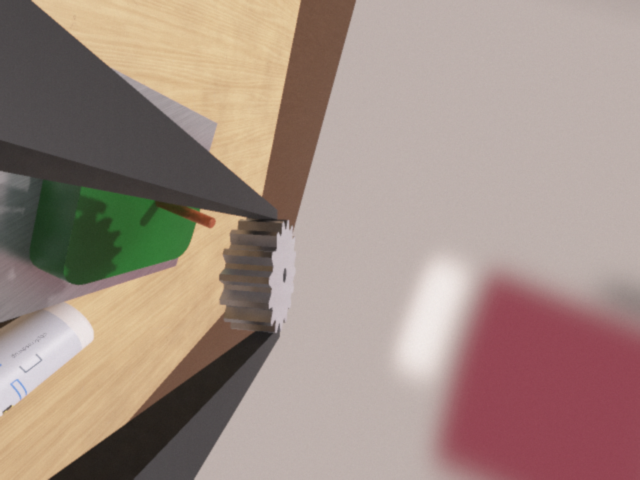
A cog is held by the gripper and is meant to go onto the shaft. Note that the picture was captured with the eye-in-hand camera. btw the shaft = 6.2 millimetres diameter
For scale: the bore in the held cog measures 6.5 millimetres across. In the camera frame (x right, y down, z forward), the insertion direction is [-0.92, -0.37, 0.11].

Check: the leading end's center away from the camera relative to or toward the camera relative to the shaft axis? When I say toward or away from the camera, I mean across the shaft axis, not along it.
toward
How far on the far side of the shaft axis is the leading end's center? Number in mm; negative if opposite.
-23.2
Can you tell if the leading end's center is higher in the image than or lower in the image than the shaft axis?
lower
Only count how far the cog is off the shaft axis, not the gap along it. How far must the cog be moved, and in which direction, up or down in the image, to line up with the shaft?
15.8 mm up
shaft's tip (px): [213, 223]
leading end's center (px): [243, 272]
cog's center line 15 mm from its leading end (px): [276, 274]
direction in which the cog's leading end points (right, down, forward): [-0.99, -0.06, 0.11]
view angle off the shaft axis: 64°
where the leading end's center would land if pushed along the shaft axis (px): [176, 243]
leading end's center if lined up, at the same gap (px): [269, 247]
